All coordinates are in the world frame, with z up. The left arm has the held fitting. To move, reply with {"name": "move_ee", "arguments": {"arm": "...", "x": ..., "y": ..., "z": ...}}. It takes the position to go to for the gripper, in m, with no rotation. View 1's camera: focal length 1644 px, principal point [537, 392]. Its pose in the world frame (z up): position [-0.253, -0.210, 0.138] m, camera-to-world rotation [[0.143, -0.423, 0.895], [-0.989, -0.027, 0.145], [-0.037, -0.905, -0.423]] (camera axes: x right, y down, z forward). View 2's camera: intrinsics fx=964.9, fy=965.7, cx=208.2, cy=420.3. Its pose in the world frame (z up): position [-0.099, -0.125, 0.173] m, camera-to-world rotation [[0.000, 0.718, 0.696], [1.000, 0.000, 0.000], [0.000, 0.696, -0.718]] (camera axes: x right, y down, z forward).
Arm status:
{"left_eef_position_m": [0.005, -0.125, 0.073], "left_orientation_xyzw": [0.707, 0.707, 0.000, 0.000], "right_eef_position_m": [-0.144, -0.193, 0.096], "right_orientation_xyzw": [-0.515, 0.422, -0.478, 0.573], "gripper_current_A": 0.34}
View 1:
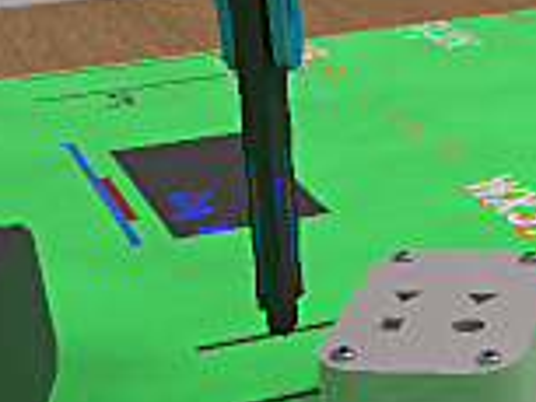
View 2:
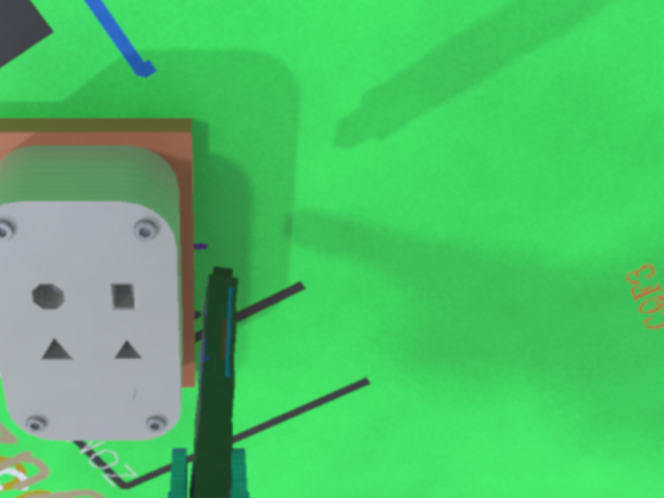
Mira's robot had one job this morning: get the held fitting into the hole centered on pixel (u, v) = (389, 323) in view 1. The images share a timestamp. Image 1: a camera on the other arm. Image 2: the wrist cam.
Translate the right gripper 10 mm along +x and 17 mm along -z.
{"name": "move_ee", "arguments": {"arm": "right", "x": -0.134, "y": -0.193, "z": 0.079}}
